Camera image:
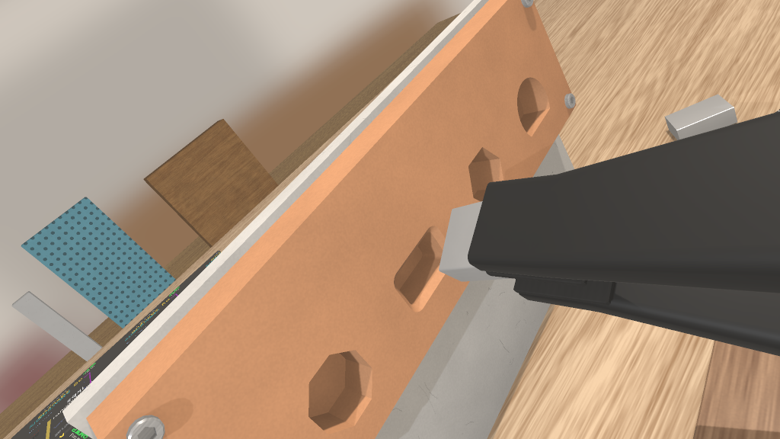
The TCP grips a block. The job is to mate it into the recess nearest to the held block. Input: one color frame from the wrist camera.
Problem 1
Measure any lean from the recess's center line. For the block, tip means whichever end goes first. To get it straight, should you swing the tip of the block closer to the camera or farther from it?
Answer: closer

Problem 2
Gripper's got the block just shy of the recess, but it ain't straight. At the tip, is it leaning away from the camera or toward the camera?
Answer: Away

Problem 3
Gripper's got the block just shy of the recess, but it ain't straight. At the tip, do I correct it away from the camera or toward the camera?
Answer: Toward

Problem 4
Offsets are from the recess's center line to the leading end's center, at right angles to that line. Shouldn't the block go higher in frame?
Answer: No

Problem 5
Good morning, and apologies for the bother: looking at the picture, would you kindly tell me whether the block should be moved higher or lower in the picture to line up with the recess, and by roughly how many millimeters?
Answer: Lower, by 7.6 mm

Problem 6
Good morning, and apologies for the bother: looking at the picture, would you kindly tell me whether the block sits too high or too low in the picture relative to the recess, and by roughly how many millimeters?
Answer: Too high, by 7.6 mm

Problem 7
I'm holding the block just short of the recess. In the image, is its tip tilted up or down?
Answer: Down

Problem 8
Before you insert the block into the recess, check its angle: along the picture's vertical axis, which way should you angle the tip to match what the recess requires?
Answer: Up

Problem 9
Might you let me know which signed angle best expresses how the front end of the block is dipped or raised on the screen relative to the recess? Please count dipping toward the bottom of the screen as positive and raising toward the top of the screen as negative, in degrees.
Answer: +6.9°

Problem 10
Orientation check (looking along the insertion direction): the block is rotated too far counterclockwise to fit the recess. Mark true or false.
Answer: True

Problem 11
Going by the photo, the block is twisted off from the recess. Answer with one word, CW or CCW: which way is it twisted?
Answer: CCW

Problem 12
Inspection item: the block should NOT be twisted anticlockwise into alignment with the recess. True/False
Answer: True
